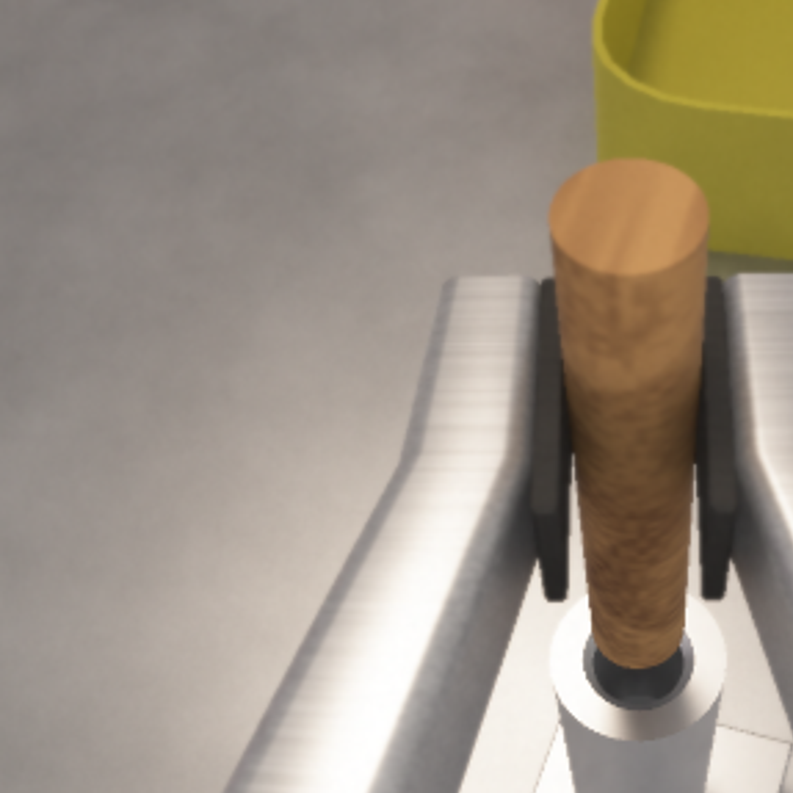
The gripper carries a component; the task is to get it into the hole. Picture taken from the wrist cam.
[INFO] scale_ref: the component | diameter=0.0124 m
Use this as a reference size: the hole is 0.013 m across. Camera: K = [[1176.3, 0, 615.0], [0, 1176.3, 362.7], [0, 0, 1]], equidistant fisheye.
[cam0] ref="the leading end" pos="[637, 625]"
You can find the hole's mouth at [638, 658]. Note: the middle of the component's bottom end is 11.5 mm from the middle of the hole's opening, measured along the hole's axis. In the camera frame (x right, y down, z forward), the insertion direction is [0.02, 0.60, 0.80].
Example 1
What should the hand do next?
It's lined up and straight, so slide it straight in.
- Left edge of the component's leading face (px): [591, 625]
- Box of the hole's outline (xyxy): [592, 617, 683, 700]
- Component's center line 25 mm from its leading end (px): [636, 538]
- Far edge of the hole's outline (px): [637, 617]
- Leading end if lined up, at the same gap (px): [638, 625]
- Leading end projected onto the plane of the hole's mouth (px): [638, 658]
